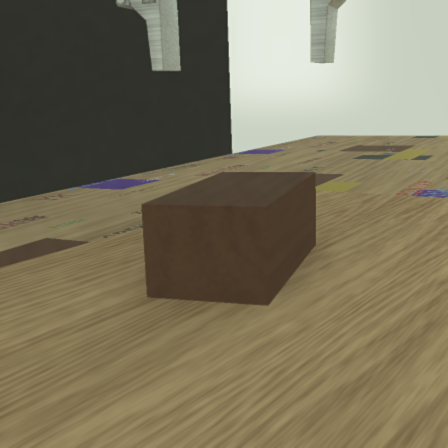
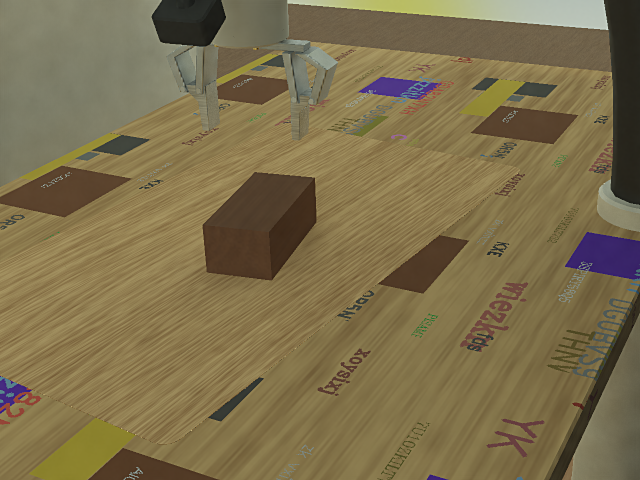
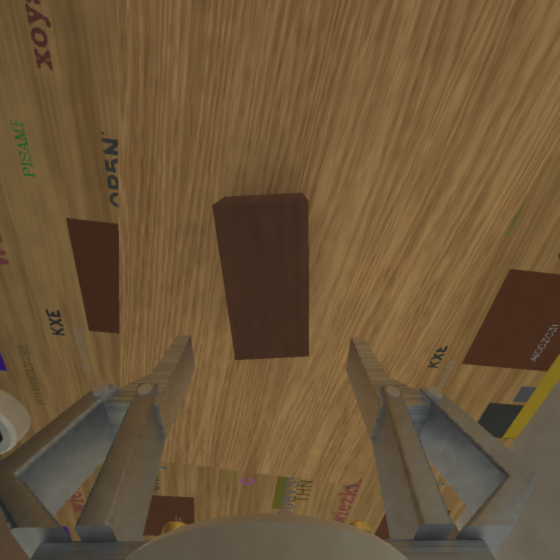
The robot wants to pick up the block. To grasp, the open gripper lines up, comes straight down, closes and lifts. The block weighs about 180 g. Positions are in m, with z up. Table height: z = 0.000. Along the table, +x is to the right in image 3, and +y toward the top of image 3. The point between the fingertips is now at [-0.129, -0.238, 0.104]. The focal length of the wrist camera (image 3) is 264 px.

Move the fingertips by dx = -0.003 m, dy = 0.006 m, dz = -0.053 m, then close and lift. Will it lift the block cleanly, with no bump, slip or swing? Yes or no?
No

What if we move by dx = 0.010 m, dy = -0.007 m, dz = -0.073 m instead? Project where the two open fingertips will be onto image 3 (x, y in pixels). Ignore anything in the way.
[235, 295] and [336, 297]

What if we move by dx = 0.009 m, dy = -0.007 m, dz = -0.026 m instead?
[221, 333] and [350, 335]
